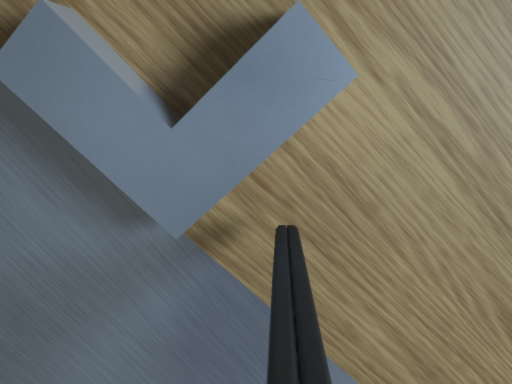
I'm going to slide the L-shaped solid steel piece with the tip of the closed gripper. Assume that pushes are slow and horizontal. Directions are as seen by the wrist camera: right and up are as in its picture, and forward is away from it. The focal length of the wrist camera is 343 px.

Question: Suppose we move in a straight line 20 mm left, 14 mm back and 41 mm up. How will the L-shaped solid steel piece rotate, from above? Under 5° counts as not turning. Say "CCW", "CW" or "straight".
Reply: CCW

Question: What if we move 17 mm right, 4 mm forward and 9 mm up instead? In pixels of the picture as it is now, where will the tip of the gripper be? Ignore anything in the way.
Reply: (330, 203)

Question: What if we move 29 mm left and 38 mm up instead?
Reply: (204, 123)
